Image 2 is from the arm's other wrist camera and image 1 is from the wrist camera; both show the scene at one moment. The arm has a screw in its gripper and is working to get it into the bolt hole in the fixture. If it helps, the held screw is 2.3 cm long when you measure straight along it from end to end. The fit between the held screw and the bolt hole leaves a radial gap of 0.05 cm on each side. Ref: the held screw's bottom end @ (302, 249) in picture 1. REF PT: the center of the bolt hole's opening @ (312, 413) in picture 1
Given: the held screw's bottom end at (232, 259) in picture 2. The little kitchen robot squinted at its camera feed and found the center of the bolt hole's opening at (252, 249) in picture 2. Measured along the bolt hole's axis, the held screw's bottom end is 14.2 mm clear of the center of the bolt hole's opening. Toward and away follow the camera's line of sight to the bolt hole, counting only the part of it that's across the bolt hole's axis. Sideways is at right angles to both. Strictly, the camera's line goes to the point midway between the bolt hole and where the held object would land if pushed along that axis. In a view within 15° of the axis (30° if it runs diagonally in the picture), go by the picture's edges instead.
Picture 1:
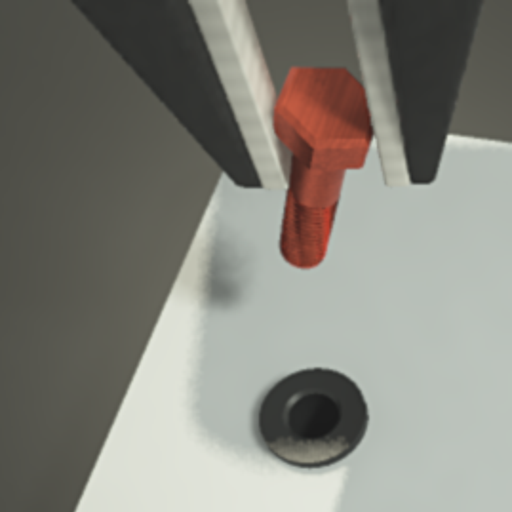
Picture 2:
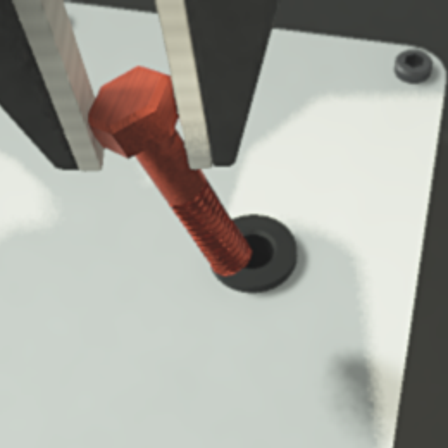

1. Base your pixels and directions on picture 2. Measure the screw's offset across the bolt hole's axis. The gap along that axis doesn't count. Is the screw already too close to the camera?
Yes
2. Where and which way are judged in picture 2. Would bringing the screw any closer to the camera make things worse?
Yes
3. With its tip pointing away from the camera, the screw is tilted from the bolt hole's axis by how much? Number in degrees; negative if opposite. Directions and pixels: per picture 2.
-9
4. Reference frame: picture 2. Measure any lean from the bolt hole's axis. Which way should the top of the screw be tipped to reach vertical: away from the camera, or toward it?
toward
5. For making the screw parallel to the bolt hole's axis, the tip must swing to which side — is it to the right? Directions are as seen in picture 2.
No
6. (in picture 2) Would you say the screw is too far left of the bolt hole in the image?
Yes
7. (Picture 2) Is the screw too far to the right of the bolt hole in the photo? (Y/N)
N
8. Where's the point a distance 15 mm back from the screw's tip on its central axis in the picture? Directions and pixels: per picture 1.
(319, 162)
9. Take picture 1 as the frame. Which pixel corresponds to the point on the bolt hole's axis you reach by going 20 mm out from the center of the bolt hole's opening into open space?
(263, 314)
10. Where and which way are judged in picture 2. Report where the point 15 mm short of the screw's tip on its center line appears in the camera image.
(167, 160)
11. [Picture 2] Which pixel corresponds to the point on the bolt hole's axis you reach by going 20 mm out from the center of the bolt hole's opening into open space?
(240, 140)
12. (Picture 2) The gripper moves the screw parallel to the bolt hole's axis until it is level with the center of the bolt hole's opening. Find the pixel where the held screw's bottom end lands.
(242, 324)
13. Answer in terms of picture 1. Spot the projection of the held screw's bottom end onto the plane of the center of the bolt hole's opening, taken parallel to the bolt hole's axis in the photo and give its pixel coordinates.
(330, 325)
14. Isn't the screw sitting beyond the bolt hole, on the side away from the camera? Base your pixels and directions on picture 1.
Yes
